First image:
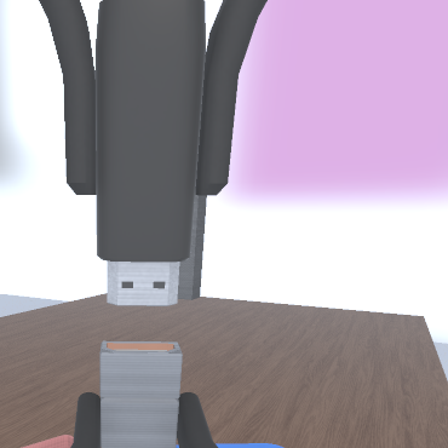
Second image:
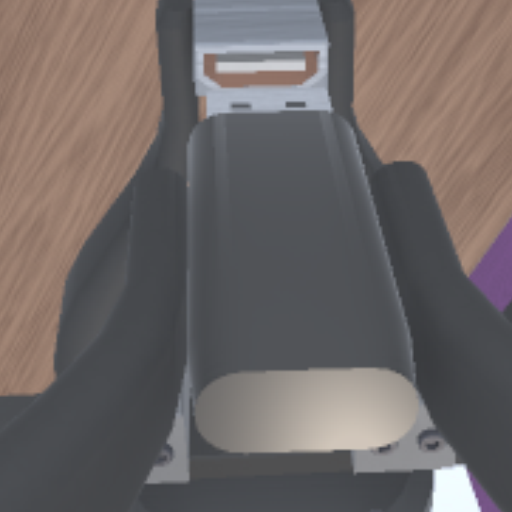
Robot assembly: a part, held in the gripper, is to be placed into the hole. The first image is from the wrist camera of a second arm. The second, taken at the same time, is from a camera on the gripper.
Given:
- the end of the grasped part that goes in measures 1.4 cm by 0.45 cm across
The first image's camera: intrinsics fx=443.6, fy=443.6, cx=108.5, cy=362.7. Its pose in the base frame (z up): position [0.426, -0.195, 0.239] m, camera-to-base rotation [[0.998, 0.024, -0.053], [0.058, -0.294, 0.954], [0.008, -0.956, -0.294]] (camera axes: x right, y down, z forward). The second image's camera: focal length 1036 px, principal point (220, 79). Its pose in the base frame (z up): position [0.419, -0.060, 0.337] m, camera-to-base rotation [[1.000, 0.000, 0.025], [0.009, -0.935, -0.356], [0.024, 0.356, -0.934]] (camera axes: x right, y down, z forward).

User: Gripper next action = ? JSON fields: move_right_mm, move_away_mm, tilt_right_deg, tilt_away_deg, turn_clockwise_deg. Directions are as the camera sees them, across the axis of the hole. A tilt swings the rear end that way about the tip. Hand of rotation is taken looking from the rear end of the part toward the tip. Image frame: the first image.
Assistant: {"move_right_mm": 0.0, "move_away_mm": 0.0, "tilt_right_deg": 0, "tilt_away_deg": 0, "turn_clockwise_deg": 0}
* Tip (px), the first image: (142, 303)
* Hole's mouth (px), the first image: (140, 347)
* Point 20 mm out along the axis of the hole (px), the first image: (143, 250)
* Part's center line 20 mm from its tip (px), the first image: (145, 197)
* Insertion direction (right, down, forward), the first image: [0.00, 0.92, 0.39]
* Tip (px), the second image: (266, 105)
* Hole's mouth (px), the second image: (261, 69)
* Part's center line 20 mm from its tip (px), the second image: (278, 199)
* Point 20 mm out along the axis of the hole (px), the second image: (272, 151)
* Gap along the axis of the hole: 9 mm
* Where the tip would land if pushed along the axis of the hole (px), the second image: (261, 69)
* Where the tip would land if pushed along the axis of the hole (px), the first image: (140, 347)

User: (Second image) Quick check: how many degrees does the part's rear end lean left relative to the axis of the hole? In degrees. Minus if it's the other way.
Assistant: 0.0
